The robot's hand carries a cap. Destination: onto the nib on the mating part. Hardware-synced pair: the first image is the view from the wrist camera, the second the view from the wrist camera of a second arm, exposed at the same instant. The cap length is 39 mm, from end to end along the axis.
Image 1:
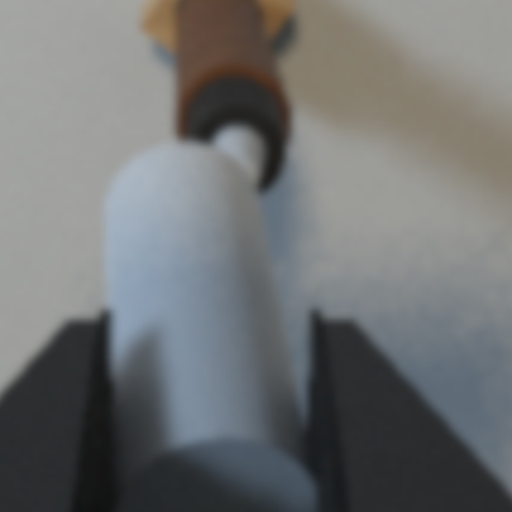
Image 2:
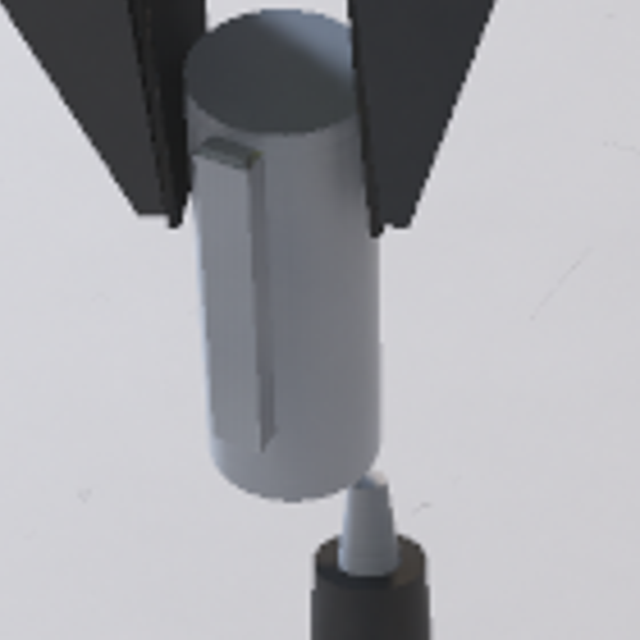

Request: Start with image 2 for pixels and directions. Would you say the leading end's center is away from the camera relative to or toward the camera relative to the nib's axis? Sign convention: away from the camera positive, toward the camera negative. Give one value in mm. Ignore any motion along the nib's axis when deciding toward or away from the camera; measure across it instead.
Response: -0.7
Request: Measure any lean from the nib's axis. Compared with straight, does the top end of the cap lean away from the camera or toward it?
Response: toward
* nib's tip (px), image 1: [241, 176]
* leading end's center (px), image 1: [182, 208]
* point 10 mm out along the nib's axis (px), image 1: [246, 208]
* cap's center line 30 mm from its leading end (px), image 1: [207, 434]
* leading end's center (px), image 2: [294, 441]
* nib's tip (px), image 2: [367, 479]
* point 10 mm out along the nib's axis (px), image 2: [364, 373]
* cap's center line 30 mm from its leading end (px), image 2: [284, 162]
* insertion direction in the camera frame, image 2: [0.00, 0.81, 0.59]
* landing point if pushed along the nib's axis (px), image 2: [296, 485]
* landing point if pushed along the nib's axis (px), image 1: [181, 195]
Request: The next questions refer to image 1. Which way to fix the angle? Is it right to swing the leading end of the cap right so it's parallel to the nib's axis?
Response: yes
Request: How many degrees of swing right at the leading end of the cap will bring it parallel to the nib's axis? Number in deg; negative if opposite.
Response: 2
